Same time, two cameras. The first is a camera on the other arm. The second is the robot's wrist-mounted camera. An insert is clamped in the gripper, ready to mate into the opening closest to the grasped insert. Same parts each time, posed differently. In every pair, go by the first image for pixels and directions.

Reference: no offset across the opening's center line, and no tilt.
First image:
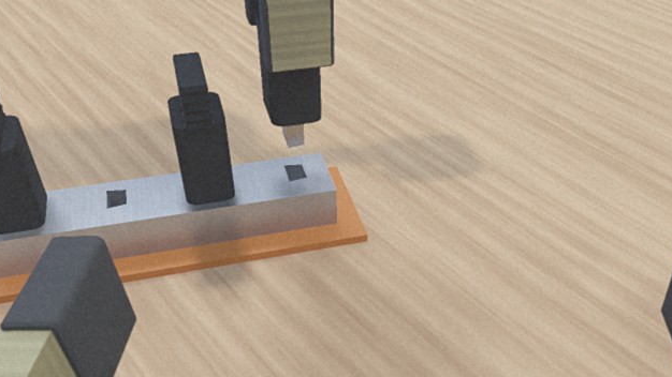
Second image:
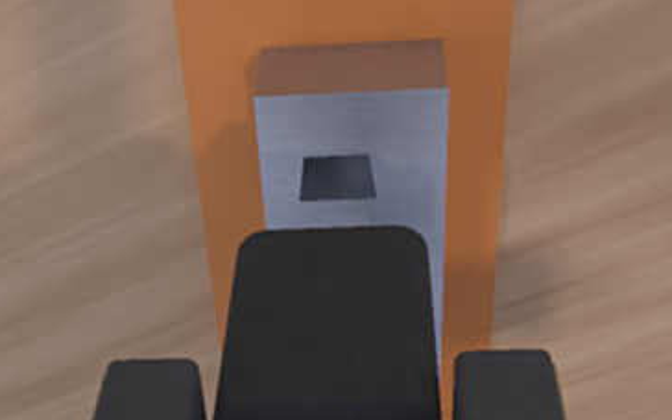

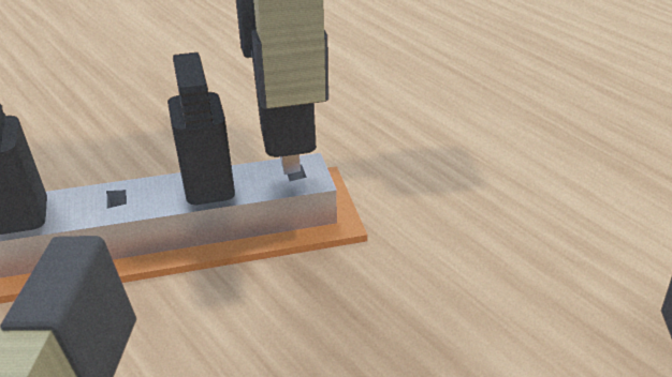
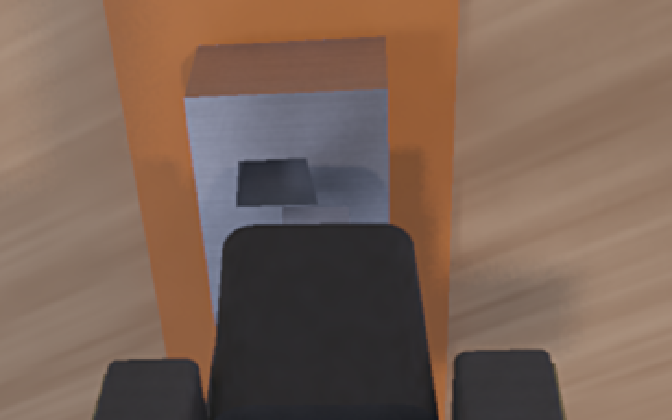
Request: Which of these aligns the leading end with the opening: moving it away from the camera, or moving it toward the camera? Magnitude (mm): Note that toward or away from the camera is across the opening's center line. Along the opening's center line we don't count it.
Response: 6.0 mm away

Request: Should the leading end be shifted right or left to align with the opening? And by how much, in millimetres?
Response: 1.8 mm right

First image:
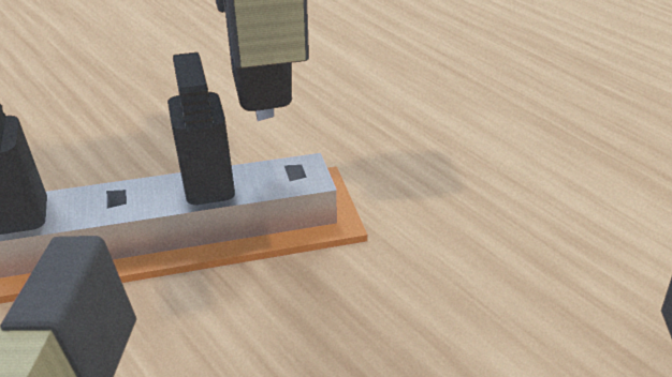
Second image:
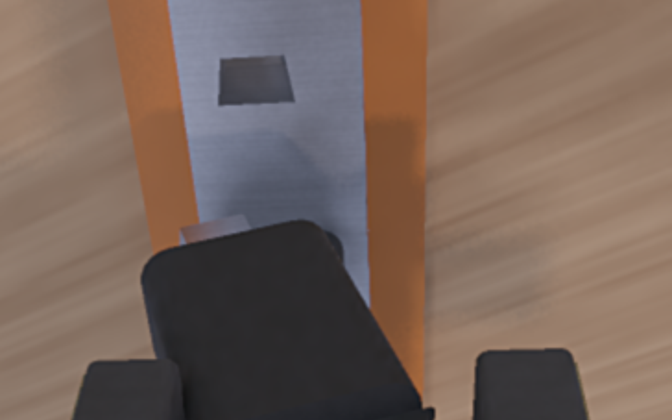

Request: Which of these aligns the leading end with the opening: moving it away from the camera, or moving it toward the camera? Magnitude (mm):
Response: 3.0 mm toward

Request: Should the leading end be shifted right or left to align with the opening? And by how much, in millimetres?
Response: 10.4 mm right

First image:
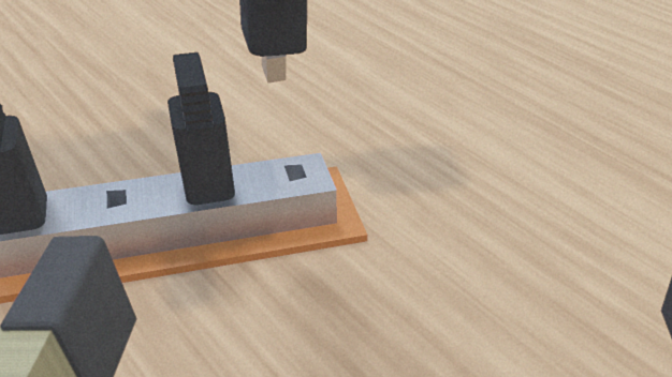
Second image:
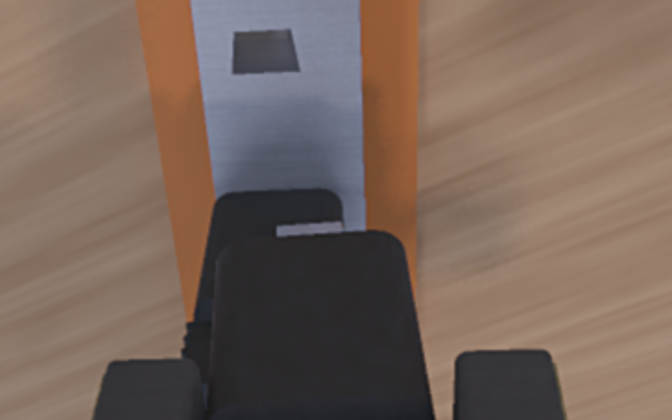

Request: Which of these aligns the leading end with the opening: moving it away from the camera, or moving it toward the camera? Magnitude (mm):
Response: 9.6 mm away

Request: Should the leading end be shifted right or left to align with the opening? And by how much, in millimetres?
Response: 5.5 mm right
